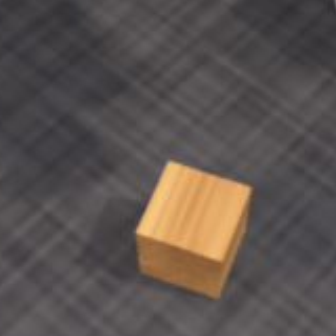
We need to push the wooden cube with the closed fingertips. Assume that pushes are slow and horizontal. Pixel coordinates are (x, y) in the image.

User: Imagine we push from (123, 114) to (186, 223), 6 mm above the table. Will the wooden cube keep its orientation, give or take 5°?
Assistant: Yes

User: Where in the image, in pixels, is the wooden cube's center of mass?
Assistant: (194, 231)

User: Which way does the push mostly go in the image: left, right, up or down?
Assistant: down
